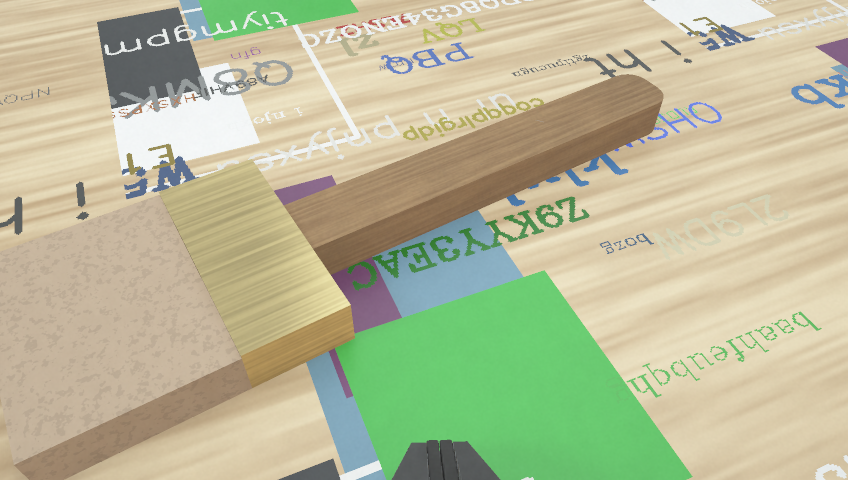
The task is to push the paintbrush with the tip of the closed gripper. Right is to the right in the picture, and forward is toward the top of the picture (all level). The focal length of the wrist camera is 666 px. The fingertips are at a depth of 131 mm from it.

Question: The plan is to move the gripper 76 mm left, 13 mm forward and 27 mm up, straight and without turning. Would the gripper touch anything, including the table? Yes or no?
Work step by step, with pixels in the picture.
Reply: Path of the gripper's tip: (439, 471) to (21, 338)
Height above the table: 5 mm to 33 mm
Nothing is in the way.
Answer: No

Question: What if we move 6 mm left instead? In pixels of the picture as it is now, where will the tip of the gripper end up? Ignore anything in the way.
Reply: (409, 471)

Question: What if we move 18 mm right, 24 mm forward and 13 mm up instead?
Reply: (525, 333)
